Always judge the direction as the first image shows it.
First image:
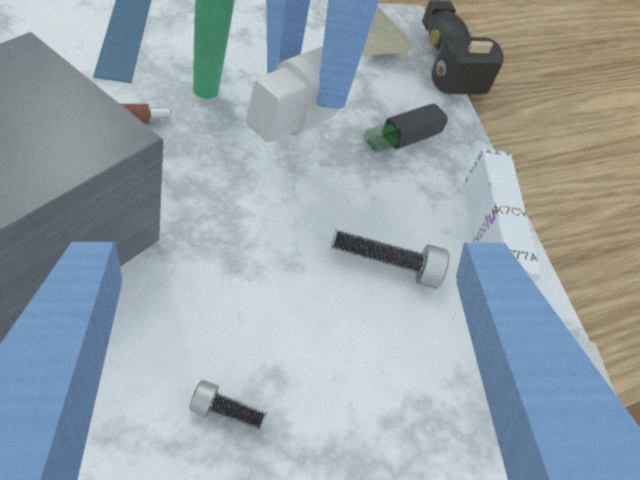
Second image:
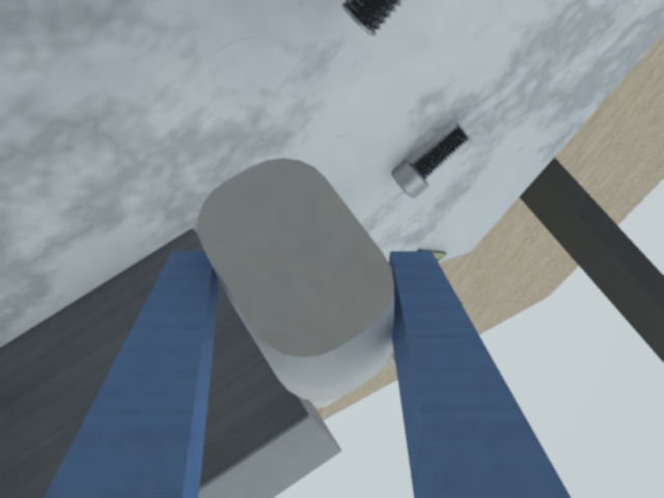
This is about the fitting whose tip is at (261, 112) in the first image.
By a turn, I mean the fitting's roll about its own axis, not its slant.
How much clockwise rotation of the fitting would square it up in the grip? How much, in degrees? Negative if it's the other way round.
-30.8
